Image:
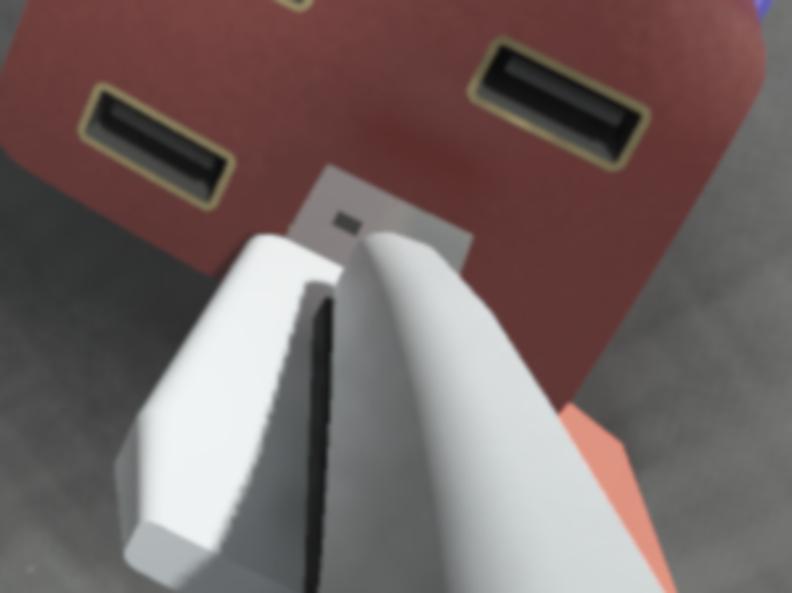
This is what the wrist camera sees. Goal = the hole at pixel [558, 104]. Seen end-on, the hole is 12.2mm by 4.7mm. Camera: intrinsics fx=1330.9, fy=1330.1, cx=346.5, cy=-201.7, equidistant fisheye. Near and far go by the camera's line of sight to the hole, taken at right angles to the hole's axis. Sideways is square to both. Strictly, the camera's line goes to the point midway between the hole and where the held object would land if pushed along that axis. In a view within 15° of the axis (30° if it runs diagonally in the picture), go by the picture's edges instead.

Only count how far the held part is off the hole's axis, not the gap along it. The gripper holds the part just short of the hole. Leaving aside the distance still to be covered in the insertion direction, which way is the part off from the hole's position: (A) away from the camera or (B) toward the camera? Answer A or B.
A
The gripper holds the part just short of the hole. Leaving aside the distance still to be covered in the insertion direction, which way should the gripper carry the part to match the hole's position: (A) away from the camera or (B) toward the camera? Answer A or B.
B
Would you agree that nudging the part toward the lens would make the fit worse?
No
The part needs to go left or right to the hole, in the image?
Right
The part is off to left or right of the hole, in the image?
Left
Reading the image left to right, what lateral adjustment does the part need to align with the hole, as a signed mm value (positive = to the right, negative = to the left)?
+8.1 mm
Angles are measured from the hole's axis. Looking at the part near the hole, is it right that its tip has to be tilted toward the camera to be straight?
No
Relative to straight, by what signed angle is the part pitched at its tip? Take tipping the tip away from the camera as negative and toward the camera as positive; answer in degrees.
+9°
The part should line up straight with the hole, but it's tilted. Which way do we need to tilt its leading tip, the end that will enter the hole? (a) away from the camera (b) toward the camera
a
